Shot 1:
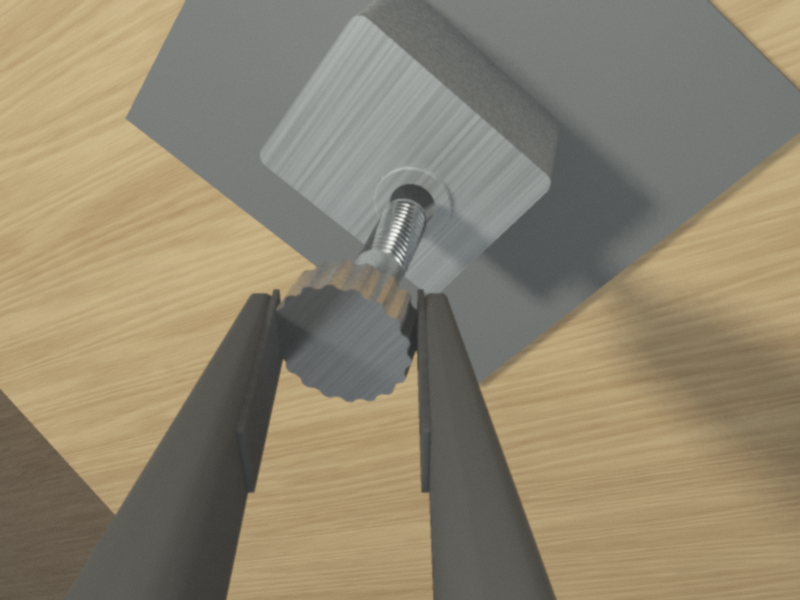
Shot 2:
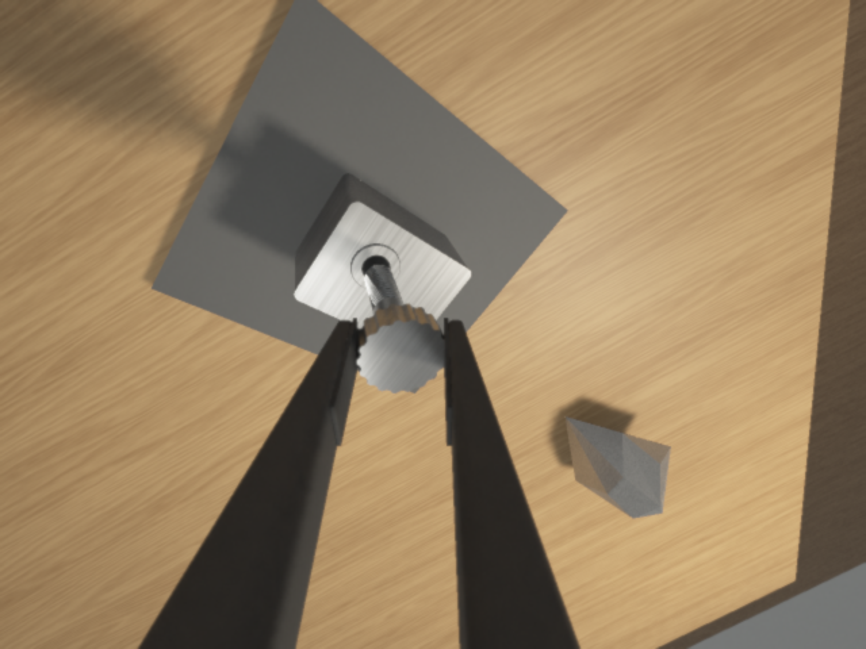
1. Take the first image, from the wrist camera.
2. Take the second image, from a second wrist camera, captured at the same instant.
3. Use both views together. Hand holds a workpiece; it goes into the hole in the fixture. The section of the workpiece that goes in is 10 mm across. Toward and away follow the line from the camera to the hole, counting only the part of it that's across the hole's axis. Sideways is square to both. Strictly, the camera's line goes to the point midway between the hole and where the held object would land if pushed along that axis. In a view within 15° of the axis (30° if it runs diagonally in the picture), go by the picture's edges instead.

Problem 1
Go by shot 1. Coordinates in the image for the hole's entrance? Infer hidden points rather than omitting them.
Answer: x=412, y=205
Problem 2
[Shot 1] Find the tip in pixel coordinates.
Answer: x=405, y=218
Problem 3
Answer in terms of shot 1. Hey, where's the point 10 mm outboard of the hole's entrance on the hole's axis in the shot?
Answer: x=401, y=226
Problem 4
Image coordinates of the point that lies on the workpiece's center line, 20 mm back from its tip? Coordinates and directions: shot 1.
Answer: x=381, y=265
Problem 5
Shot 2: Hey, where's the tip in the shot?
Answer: x=378, y=277
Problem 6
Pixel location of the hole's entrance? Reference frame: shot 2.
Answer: x=376, y=268
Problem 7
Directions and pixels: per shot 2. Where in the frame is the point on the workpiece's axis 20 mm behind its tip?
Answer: x=388, y=307
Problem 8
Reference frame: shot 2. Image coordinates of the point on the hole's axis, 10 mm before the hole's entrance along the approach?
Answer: x=380, y=281
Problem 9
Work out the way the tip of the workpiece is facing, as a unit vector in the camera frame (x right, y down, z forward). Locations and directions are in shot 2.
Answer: [-0.24, -0.55, 0.80]
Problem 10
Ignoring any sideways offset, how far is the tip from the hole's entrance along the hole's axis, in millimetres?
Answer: 6.5 mm
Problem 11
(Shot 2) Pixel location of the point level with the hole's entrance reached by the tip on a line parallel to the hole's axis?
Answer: x=376, y=268
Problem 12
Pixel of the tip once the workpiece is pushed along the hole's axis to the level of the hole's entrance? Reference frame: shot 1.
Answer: x=412, y=205
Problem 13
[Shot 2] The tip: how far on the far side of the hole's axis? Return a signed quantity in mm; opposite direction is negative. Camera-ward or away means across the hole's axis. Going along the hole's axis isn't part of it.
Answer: 0.0
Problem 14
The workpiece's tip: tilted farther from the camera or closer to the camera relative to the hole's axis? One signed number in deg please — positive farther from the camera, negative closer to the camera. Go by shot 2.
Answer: 0
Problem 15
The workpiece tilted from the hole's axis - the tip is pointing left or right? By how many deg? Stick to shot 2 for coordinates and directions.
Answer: 0°
